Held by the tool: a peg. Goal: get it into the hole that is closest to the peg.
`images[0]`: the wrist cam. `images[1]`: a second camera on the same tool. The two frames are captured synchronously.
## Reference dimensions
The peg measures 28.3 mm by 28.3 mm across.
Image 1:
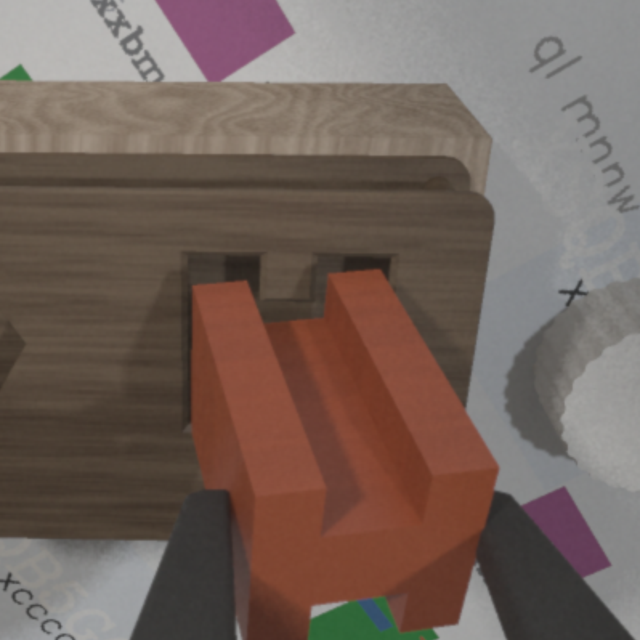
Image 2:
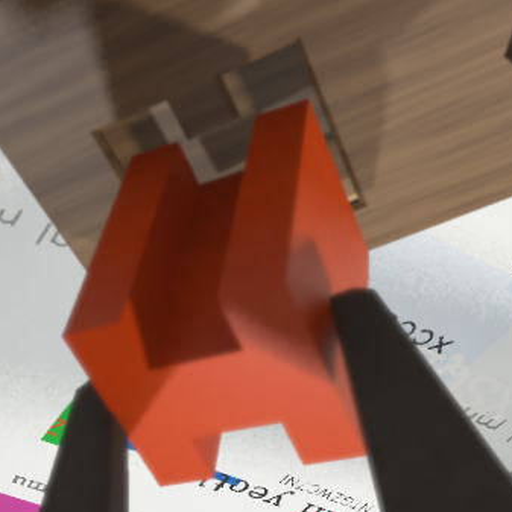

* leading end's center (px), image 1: (281, 353)
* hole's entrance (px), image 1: (285, 347)
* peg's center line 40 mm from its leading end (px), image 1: (361, 553)
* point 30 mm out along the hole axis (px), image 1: (297, 458)
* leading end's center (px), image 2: (251, 204)
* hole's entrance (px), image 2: (234, 170)
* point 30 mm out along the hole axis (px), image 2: (259, 296)
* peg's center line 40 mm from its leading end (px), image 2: (217, 385)
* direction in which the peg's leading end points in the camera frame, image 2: [0.21, -0.64, 0.74]
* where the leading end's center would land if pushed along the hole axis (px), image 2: (245, 180)
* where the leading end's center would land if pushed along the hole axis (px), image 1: (279, 333)
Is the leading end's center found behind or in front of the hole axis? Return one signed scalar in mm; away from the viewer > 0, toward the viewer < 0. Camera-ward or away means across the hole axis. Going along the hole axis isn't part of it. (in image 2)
2.4
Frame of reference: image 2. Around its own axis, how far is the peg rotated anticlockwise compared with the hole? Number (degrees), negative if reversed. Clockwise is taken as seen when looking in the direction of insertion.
0
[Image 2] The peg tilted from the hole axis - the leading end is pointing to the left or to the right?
right
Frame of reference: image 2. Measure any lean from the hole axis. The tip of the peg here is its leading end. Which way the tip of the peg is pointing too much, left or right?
It points too much to the right.
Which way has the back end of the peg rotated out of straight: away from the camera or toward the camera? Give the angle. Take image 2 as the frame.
Toward the camera, 5°
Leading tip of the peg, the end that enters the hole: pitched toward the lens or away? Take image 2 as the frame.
Away
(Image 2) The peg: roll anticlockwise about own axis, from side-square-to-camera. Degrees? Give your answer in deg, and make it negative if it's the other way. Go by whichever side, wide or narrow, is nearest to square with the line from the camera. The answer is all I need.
30
